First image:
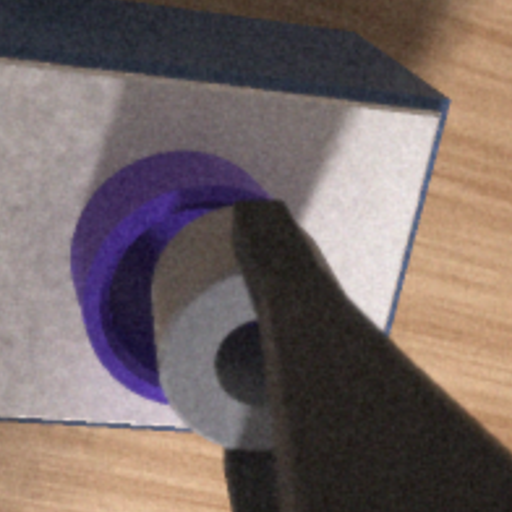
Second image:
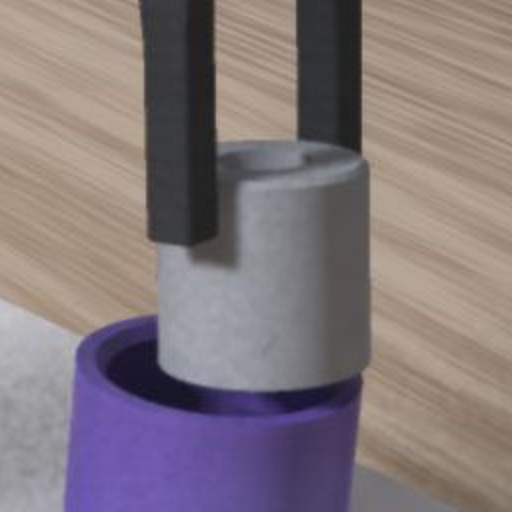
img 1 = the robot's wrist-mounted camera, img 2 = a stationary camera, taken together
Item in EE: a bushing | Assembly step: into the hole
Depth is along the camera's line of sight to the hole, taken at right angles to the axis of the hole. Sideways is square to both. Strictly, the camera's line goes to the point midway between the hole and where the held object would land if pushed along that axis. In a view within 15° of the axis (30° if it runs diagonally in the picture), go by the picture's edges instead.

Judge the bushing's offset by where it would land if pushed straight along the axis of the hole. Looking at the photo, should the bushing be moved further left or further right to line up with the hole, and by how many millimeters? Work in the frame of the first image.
Further left, 5.9 mm
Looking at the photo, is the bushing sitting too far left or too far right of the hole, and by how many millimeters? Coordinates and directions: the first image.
Too far right, 5.9 mm
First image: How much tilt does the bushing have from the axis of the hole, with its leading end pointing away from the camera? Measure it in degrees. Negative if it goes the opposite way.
+5
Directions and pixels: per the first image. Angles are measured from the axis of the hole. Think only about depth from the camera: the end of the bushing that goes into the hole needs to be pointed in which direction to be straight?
Toward the camera
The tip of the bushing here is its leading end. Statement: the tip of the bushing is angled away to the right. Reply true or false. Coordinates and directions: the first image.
true
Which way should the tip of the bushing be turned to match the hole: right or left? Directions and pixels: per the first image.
Left
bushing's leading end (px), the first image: [240, 290]
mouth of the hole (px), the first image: [202, 300]
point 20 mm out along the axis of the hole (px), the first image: [233, 355]
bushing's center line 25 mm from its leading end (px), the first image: [261, 358]
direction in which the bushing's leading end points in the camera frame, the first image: [0.00, -0.36, 0.93]
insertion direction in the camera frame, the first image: [-0.14, -0.38, 0.92]
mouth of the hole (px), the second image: [219, 366]
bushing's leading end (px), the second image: [264, 358]
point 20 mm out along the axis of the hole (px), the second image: [232, 222]
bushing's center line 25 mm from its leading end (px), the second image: [262, 171]
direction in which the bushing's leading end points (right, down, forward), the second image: [0.02, 0.99, 0.15]
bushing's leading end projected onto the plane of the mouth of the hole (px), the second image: [263, 373]
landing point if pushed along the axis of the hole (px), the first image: [236, 285]
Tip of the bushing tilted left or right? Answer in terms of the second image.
Right
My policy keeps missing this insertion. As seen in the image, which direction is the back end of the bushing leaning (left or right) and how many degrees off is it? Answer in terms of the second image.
Left, 6 degrees
